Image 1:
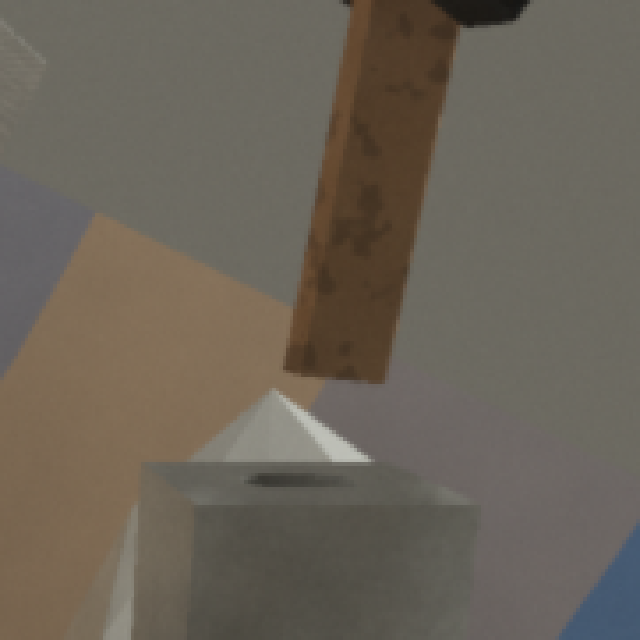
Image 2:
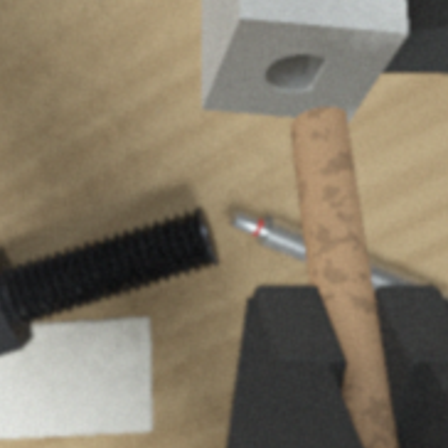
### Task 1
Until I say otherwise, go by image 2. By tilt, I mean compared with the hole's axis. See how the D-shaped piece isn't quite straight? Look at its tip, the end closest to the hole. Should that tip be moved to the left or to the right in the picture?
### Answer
Right
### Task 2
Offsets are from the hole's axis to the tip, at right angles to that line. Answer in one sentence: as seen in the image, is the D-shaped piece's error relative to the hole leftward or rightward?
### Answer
Its error is rightward.
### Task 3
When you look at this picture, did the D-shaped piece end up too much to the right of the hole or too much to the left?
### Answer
right
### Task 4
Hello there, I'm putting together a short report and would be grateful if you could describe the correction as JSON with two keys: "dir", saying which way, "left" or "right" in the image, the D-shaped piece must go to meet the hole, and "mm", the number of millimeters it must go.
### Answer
{"dir": "left", "mm": 3}
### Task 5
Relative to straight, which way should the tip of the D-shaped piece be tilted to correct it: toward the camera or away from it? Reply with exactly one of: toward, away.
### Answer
toward
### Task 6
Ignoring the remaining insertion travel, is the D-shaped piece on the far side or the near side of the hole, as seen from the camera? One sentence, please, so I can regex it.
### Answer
It is on the near side.
